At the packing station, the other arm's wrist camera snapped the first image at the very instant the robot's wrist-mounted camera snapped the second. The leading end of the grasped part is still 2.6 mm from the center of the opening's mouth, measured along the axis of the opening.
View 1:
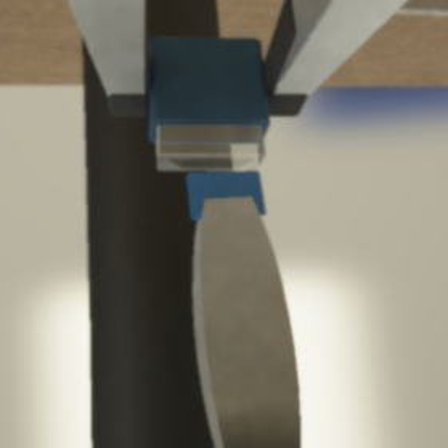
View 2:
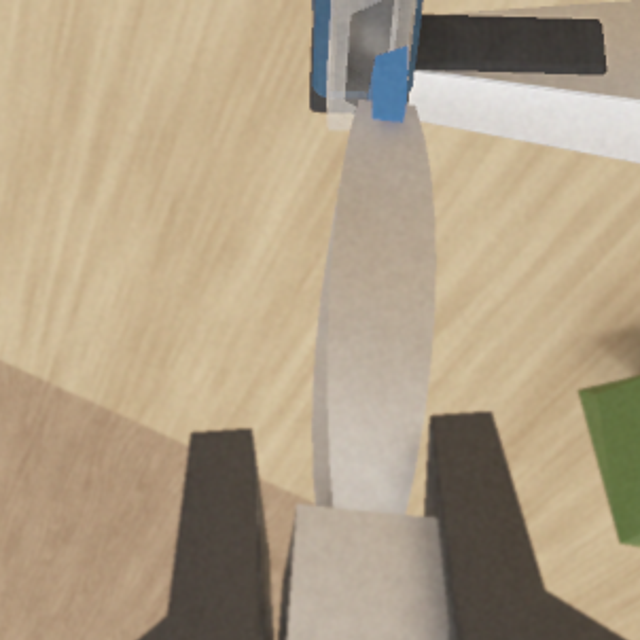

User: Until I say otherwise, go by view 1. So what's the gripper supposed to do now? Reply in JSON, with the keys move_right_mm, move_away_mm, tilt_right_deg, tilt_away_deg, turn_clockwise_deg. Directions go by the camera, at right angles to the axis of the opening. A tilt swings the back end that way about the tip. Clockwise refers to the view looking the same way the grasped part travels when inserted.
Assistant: {"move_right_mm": -2.0, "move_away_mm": 1.1, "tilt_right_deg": -4, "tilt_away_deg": -4, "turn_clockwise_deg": -4}
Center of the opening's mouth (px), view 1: (210, 163)
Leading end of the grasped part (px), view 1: (221, 174)
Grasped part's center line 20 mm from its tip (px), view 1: (236, 285)
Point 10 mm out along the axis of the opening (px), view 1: (213, 214)
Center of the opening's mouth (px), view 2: (370, 59)
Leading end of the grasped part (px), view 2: (383, 91)
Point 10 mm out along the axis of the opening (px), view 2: (373, 131)
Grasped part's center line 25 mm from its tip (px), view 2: (373, 296)
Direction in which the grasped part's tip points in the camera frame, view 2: [0.07, -0.89, 0.45]
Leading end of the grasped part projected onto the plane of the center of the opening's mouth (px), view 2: (382, 74)
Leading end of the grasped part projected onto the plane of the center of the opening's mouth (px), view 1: (220, 161)

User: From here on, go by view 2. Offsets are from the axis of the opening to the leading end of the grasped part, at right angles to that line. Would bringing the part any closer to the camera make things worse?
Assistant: No

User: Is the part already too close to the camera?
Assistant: No
